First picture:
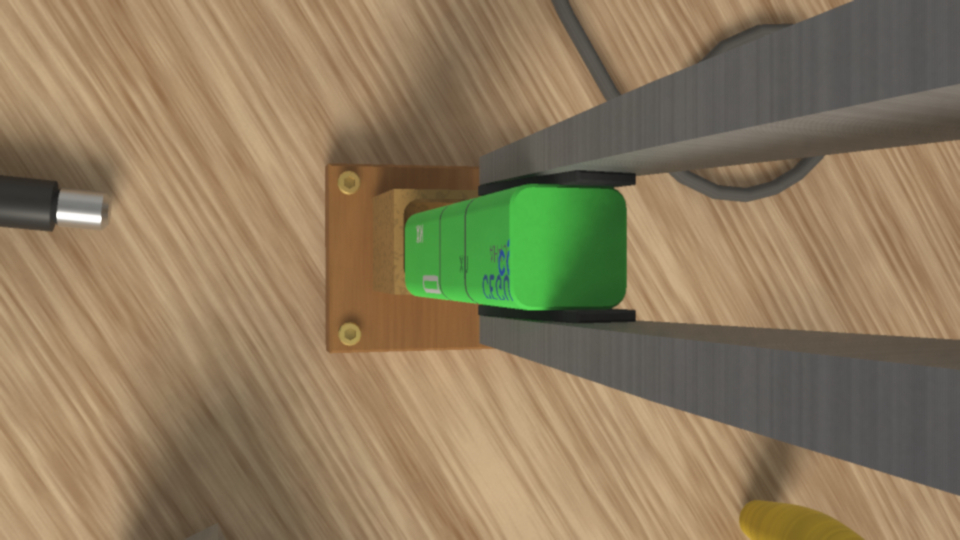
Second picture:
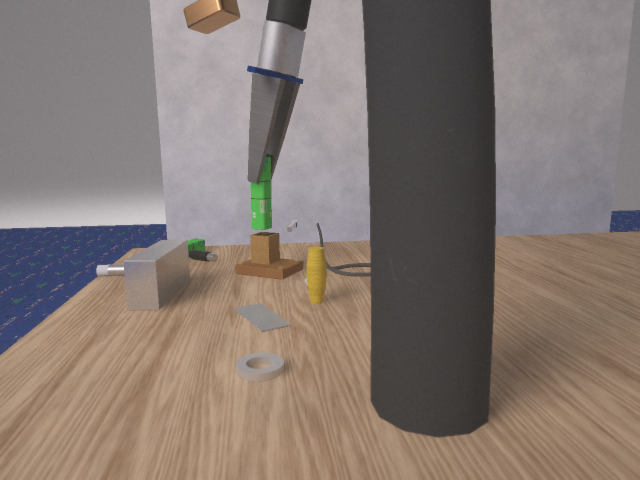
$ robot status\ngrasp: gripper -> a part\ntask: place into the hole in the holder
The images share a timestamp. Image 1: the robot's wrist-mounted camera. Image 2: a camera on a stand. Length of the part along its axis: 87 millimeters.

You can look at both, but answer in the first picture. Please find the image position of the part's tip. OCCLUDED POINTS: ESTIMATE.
(445, 255)
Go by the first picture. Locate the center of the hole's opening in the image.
(445, 241)
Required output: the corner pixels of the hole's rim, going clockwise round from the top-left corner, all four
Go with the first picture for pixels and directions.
(403, 198), (486, 199), (487, 284), (403, 284)
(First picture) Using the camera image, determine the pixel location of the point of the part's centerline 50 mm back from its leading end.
(503, 251)
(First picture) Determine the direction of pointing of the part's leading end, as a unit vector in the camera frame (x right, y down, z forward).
[-0.26, 0.00, 0.96]
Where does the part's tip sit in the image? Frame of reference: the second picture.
(261, 228)
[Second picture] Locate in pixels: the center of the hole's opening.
(264, 234)
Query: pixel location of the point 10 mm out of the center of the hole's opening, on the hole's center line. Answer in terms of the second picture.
(264, 226)
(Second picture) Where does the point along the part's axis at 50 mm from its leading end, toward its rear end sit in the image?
(261, 188)
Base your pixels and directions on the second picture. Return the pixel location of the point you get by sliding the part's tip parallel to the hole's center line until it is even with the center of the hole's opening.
(262, 234)
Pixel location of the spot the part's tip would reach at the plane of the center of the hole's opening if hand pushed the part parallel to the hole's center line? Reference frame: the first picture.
(438, 255)
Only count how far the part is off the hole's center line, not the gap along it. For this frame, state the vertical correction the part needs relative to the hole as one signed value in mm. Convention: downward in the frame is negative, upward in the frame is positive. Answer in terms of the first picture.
+3.4 mm
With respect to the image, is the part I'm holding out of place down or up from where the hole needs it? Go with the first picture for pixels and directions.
down
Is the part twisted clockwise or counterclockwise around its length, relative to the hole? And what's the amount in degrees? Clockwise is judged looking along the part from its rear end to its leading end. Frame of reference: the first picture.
0 deg
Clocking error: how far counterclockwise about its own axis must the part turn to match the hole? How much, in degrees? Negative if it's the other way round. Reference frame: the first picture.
0
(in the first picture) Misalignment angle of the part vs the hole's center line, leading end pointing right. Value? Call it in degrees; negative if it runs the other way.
-1
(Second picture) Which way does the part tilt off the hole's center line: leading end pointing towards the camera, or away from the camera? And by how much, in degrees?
0 deg
